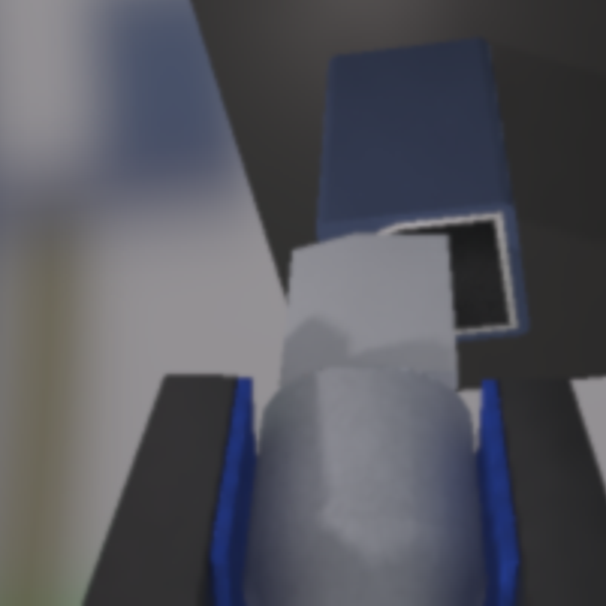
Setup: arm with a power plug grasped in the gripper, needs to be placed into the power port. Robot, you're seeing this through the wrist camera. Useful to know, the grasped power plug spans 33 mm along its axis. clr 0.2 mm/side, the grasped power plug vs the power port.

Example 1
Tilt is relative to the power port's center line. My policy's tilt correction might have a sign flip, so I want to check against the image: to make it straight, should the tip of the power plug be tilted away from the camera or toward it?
The tip should be tilted toward the camera.
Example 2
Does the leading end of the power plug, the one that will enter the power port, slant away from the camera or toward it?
away
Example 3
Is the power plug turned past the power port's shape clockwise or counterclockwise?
clockwise
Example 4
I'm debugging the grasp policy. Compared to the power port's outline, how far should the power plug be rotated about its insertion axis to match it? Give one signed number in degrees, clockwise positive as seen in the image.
-10°
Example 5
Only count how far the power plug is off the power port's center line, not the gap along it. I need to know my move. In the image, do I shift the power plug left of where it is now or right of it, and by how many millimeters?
Right of it, 6 mm
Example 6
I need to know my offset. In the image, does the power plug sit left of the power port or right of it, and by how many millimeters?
Left of it, 6 mm
